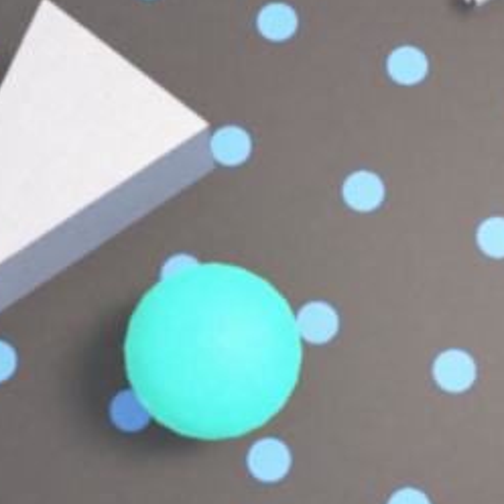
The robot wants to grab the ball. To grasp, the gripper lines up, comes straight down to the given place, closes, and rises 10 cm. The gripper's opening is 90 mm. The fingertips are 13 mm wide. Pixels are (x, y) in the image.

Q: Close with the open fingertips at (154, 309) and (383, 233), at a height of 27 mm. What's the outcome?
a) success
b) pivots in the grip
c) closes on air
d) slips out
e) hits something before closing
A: e
